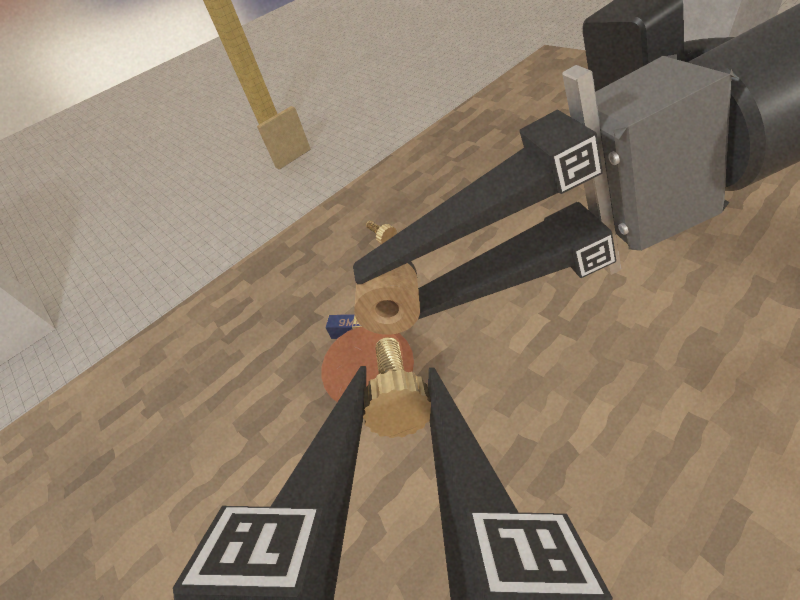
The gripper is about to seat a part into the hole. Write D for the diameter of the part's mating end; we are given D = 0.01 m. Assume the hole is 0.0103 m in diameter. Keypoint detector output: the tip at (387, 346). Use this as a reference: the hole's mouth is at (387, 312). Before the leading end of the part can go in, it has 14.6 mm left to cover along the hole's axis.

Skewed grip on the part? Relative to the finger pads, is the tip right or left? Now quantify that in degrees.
left, 8°

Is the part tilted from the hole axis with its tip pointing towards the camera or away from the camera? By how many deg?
away, 10°

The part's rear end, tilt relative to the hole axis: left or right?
right

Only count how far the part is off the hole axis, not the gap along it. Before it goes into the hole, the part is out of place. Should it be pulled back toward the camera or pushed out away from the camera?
Pulled back
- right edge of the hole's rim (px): (399, 312)
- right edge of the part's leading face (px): (398, 345)
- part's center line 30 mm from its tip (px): (396, 400)
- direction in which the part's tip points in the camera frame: [-0.13, -0.55, 0.83]
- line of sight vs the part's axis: 40°
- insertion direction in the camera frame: [-0.02, -0.68, 0.73]
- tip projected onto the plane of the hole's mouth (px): (387, 320)
